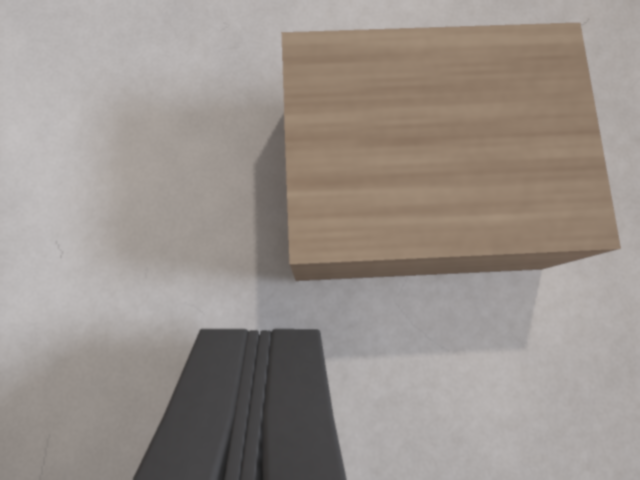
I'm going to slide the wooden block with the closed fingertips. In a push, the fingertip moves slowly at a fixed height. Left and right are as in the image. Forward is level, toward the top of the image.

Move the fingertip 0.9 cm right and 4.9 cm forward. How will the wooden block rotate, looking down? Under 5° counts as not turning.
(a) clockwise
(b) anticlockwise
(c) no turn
a
